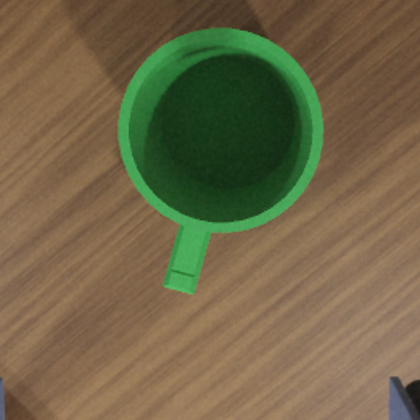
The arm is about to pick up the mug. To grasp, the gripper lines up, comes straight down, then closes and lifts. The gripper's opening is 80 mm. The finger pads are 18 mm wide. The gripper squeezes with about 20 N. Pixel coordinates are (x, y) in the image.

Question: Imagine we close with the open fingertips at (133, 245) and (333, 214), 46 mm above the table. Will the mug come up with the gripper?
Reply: Yes.
